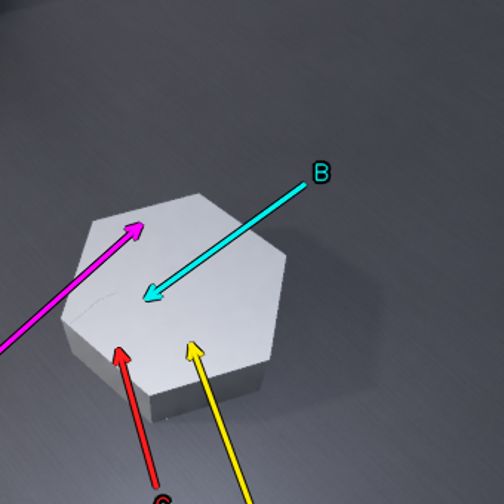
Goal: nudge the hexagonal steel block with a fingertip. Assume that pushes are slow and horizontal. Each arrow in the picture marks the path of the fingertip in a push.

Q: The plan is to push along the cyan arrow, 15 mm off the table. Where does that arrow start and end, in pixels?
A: From (304, 184) to (146, 298)

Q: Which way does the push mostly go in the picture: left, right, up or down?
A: left

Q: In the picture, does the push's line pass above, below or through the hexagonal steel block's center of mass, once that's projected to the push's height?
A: Above it

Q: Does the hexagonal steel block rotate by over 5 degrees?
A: Yes
